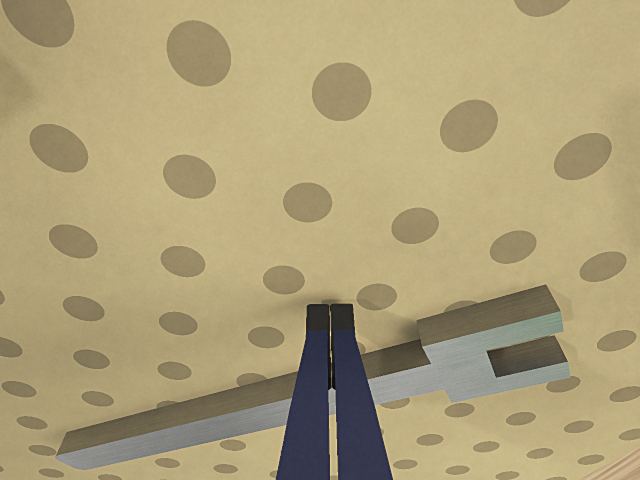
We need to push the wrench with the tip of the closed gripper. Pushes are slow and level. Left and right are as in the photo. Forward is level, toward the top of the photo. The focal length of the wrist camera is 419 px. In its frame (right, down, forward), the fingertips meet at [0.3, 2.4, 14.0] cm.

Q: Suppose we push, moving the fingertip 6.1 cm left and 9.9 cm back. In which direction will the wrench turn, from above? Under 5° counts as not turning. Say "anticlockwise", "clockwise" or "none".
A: anticlockwise
